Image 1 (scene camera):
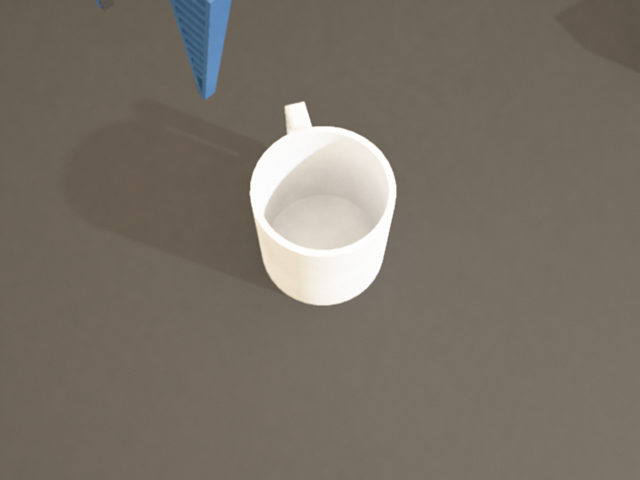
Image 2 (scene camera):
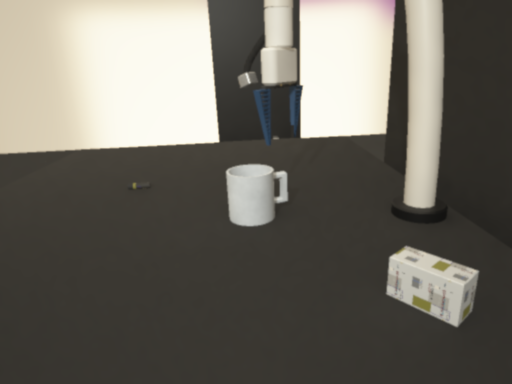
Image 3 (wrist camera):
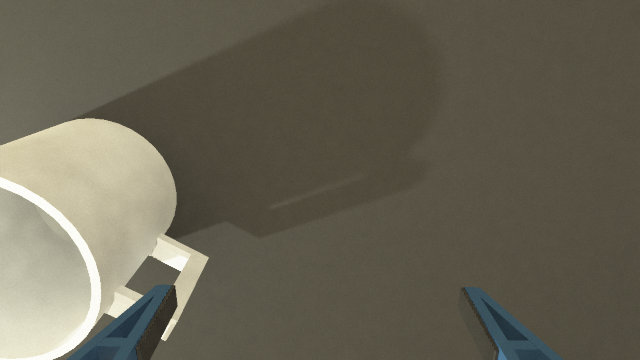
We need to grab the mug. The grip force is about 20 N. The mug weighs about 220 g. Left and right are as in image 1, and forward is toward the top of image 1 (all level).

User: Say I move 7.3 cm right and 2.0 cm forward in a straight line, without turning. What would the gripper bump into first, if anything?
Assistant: Nothing
